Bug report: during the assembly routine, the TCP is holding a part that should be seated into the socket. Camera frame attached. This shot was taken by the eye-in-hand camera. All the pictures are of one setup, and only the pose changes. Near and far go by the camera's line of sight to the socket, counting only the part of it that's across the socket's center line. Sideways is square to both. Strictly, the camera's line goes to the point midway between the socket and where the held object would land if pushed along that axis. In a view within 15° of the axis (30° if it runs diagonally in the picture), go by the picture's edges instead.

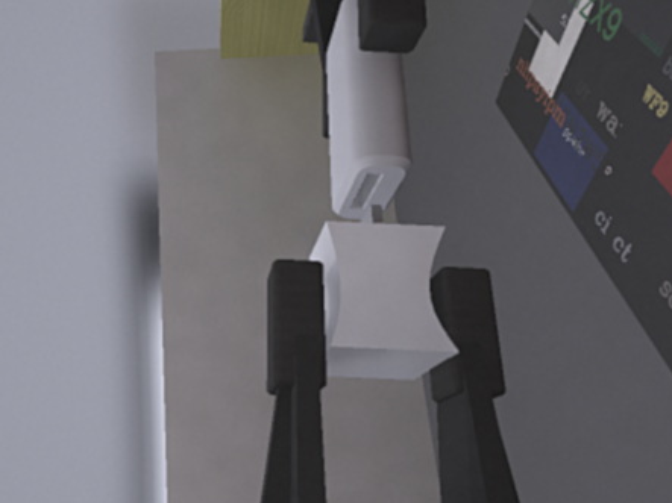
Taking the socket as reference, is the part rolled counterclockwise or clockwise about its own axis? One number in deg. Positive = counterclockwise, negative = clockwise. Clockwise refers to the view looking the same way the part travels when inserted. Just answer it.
0

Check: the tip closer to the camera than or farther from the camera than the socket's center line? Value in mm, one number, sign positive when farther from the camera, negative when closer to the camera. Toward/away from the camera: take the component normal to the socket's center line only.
0

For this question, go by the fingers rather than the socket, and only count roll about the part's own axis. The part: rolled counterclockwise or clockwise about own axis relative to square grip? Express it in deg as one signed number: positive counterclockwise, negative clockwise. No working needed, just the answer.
0

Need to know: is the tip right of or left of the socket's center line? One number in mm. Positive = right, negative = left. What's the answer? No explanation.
0
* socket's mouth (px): [365, 192]

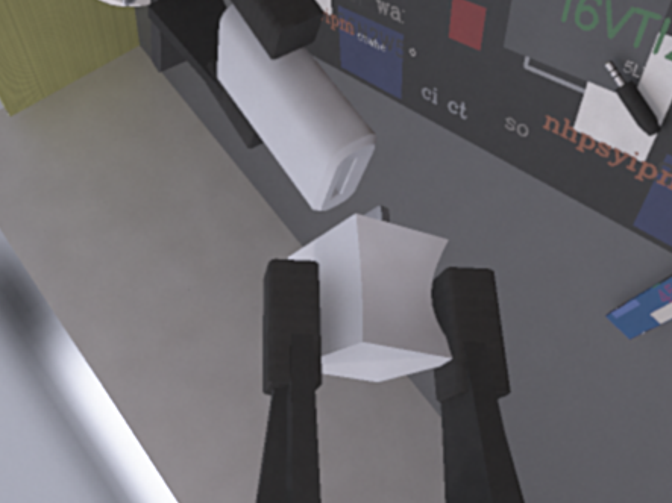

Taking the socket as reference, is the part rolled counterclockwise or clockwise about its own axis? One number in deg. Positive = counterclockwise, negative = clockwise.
-24

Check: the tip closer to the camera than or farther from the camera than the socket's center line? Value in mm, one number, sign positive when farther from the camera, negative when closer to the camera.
-3

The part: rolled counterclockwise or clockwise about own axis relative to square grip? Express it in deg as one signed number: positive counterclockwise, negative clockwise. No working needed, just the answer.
-24

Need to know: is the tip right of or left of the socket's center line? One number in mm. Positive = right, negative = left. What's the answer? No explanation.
-2
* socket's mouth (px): [342, 180]

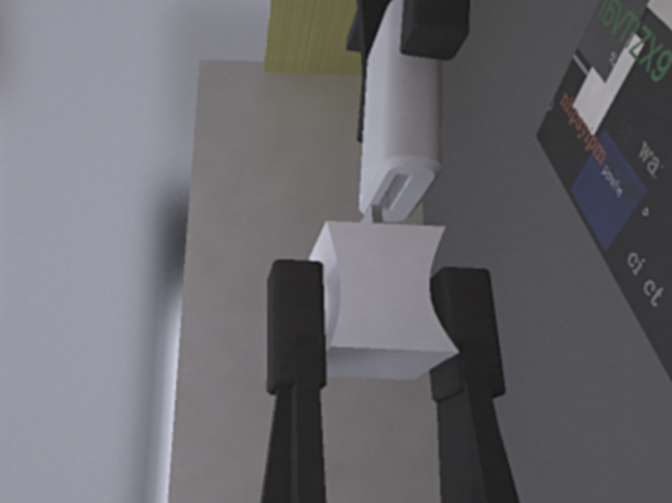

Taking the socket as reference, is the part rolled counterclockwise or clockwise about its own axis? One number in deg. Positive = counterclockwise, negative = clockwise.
0

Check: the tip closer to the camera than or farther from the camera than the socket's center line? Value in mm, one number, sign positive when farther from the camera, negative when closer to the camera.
-3

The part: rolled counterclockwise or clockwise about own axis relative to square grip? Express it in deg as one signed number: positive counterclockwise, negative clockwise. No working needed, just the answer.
0

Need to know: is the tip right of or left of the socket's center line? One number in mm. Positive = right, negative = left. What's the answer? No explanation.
-5
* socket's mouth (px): [393, 193]

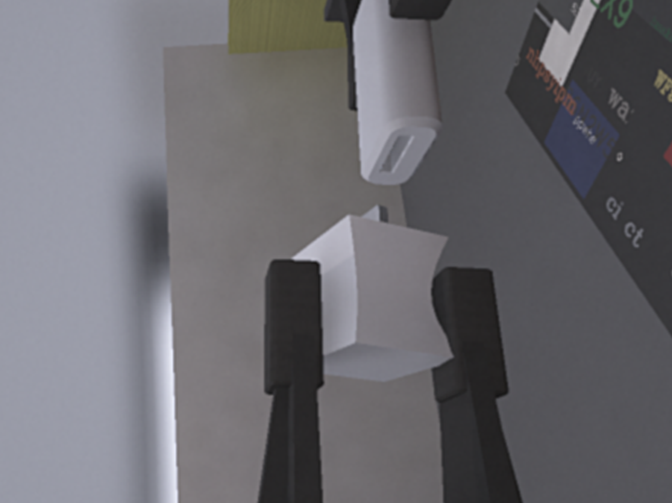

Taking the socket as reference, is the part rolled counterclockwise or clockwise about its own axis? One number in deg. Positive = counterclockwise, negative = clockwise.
-19

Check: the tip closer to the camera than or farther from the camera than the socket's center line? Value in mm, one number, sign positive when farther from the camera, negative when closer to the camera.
-3

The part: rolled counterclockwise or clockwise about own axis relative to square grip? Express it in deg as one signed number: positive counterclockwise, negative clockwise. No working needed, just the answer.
-19

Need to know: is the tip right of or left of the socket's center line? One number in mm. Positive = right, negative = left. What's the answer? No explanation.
-8
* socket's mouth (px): [395, 155]

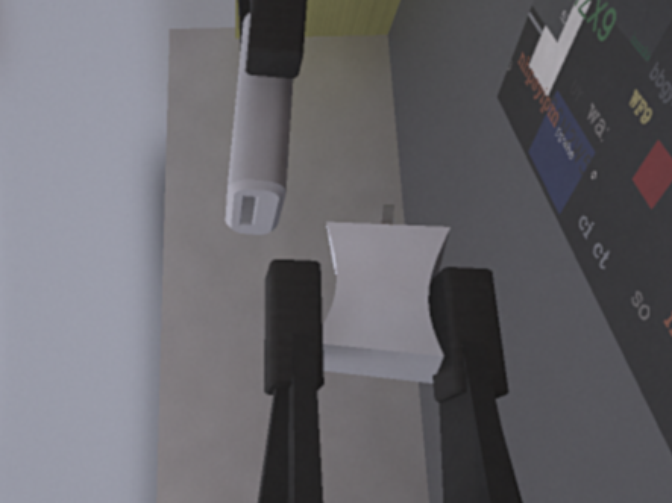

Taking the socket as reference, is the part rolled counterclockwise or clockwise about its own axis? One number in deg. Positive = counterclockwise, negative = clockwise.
15

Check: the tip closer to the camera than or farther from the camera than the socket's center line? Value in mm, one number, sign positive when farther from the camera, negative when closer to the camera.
-3

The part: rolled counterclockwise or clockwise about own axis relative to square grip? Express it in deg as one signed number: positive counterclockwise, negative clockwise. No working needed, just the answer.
16

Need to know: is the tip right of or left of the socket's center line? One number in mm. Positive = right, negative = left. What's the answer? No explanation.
31
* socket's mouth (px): [248, 211]

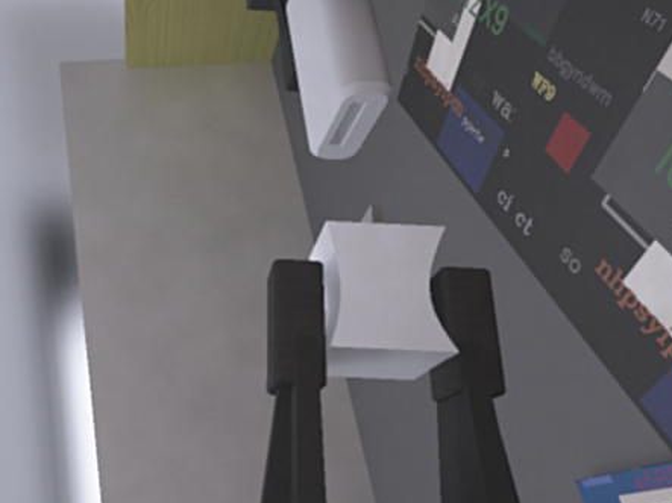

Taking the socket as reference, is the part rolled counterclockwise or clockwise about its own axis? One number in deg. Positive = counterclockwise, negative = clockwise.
7

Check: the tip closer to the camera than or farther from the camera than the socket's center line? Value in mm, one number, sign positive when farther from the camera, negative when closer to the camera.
5

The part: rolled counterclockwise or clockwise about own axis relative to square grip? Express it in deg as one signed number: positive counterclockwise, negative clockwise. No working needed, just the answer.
0

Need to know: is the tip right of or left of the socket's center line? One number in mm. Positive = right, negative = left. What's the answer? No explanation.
0
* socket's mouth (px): [346, 125]

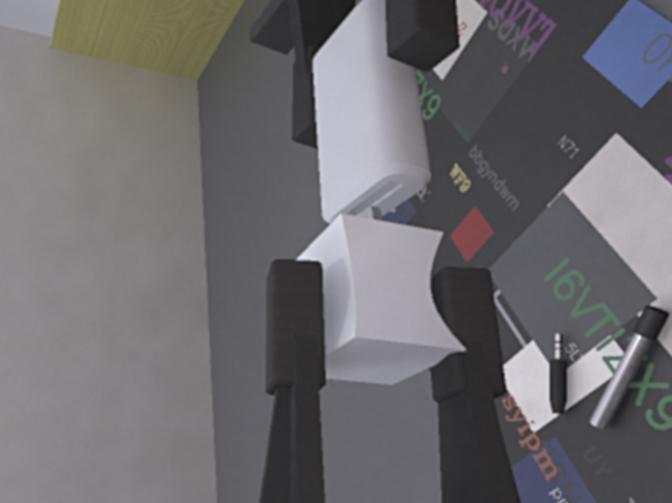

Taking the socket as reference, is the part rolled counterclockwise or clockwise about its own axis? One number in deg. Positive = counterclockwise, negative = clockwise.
6

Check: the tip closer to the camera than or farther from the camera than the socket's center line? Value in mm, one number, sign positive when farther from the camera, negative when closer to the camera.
3

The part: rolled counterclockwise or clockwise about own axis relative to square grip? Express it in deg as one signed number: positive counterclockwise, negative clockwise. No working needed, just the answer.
-16

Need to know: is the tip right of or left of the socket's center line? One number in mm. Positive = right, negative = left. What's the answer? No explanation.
-3
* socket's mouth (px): [372, 200]
